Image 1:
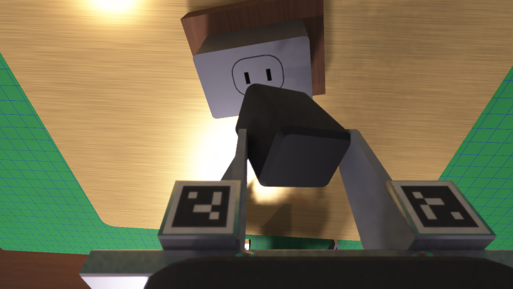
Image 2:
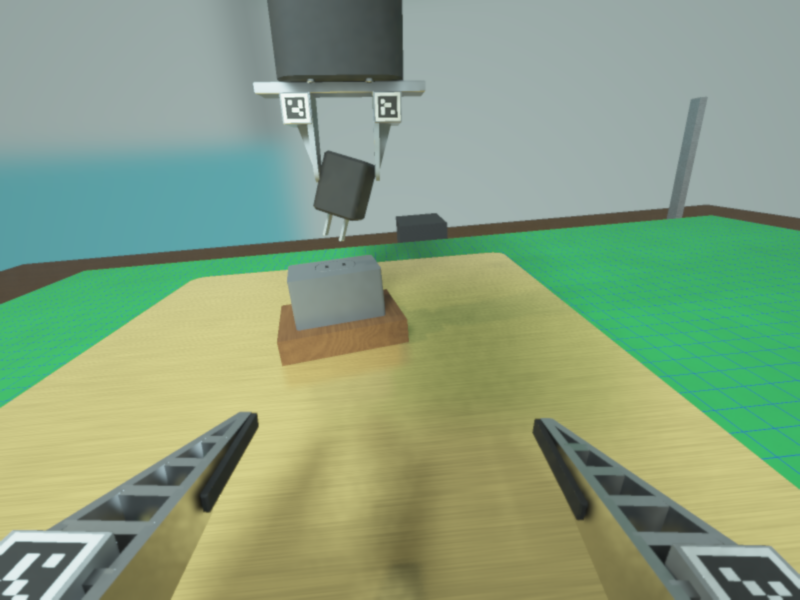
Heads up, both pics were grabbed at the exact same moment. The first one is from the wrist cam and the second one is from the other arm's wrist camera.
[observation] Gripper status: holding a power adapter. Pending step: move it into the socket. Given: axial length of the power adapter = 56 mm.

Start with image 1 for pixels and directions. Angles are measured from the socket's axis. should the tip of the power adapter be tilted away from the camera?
no
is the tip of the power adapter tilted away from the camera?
yes
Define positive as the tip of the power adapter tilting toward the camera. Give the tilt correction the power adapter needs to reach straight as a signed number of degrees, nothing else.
5
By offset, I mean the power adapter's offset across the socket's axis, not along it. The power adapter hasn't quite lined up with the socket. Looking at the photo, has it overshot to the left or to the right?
It has overshot to the right.
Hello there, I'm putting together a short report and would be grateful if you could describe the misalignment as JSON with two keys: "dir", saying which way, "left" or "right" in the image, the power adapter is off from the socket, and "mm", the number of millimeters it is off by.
{"dir": "right", "mm": 1.9}
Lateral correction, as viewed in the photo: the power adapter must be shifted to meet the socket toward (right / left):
Left
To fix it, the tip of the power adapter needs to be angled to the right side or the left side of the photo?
It needs to be angled to the right side.
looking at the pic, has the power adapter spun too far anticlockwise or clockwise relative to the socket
clockwise
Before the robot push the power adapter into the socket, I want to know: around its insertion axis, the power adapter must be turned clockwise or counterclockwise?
Counterclockwise
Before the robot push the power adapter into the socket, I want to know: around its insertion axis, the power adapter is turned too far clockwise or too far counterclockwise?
Too far clockwise
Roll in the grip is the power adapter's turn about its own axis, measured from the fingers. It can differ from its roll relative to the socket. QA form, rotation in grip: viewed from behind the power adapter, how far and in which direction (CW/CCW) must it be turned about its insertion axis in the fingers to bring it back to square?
18° CCW
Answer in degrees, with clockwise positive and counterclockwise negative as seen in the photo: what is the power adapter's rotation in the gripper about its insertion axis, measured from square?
+18°
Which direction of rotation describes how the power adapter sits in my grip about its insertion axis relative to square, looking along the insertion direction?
Clockwise
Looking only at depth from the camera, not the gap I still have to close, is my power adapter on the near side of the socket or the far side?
It's on the far side.
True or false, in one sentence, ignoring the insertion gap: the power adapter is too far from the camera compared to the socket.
True, it is too far from the camera.
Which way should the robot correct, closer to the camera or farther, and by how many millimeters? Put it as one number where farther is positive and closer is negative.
-1.9 mm
